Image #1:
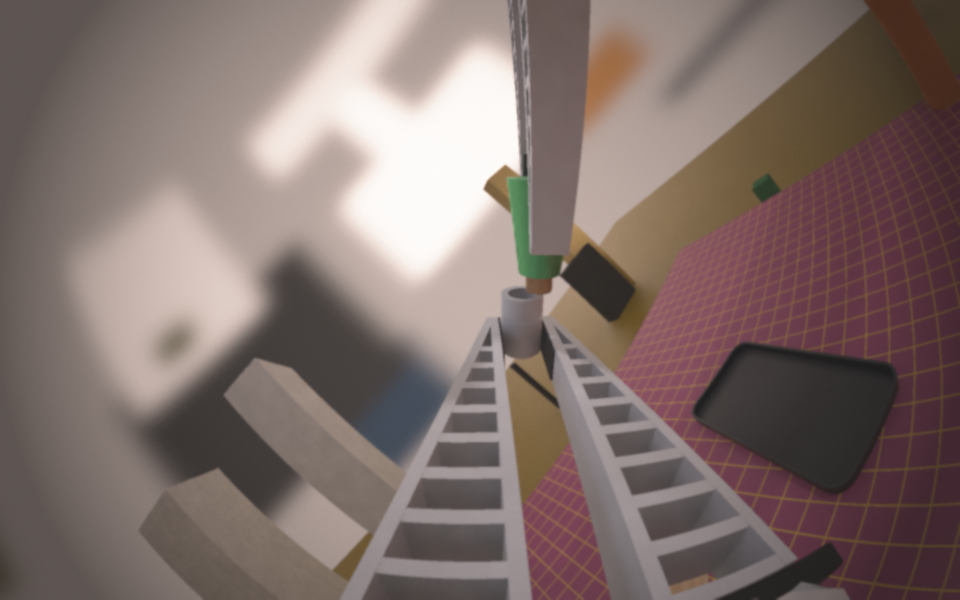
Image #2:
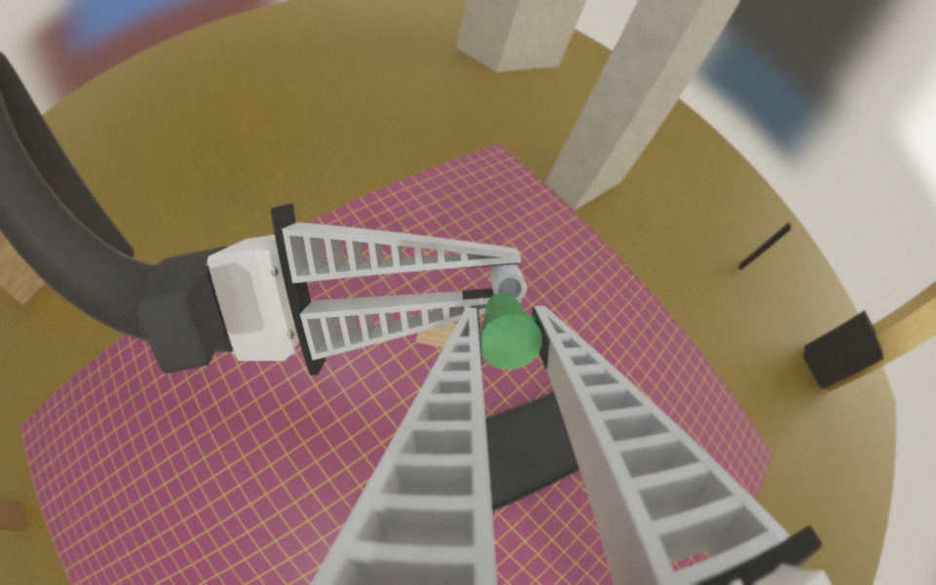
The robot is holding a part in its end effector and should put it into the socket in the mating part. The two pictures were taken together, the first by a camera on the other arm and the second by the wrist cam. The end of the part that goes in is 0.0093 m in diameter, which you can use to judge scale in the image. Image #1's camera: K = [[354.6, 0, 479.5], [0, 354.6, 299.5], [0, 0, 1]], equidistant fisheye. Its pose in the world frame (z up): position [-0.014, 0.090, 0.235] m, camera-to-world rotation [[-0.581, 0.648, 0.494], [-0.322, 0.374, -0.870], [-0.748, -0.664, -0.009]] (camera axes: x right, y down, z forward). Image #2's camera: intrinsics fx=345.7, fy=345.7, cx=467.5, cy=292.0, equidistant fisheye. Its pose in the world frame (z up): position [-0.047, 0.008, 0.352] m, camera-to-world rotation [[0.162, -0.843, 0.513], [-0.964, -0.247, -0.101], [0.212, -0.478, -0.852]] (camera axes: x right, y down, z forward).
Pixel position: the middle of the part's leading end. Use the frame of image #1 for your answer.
(538, 290)
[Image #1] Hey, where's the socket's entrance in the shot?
(522, 293)
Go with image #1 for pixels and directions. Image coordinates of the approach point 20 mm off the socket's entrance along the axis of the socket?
(523, 238)
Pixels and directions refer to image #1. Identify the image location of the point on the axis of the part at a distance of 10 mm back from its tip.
(539, 262)
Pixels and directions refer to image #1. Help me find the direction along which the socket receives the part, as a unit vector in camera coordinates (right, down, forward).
[0.02, 0.92, 0.39]
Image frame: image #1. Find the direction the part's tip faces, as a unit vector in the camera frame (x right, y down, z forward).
[0.02, 0.92, 0.39]
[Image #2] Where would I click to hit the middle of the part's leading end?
(500, 302)
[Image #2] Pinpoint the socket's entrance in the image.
(510, 288)
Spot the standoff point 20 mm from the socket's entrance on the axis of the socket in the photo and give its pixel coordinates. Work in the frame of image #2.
(516, 305)
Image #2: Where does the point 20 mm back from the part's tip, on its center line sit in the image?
(505, 321)
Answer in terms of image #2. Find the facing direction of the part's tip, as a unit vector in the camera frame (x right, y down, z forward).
[-0.01, -0.35, 0.94]
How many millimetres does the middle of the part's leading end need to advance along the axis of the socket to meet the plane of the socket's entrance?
3 mm
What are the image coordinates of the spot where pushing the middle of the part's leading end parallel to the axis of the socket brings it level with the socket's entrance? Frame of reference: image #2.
(500, 299)
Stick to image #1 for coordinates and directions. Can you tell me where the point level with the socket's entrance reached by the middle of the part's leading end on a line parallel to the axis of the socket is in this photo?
(538, 297)
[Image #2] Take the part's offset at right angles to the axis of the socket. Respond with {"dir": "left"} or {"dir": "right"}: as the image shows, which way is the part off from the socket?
{"dir": "left"}
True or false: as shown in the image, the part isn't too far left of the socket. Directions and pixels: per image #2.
False
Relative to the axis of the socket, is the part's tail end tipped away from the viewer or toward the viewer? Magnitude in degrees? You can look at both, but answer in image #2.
0.0°
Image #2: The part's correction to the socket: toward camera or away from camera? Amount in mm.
Toward camera, 4 mm.
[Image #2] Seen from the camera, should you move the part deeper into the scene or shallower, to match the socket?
Shallower
